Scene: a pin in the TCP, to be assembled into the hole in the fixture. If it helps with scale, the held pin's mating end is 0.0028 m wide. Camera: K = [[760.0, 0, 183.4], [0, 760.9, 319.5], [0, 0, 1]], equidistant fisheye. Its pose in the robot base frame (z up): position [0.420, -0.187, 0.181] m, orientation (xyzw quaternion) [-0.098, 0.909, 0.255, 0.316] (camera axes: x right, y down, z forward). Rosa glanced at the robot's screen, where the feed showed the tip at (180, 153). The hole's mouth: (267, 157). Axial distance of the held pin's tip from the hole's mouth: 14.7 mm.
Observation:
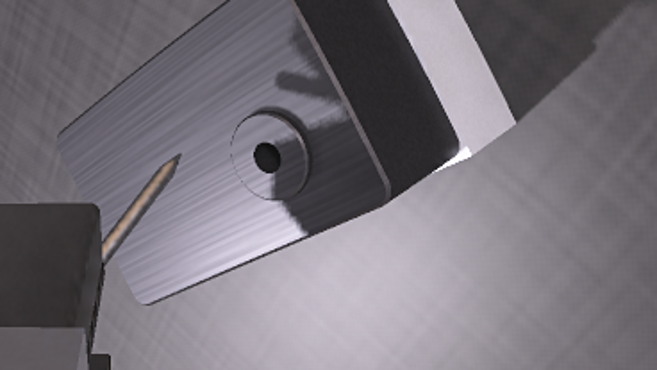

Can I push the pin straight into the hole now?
No. Swing the pin's back end 27.2° toward the top of the picture and 22.7° to the near side, pivoting on its tip. Shift the pin 6 mm toward the bottom of the picture and 5 mm to the near side. Then guide it straight in.

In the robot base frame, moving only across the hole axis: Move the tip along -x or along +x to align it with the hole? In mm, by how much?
-x, 8 mm

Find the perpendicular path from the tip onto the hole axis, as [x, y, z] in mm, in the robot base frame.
[-7.8, 2.7, 0.0]

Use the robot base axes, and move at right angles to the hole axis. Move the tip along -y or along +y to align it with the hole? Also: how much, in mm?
+y, 3 mm
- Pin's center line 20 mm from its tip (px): (109, 246)
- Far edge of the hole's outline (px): (255, 162)
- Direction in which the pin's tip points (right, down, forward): [0.56, -0.79, 0.22]
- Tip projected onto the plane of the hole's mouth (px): (231, 133)
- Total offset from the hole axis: 8 mm
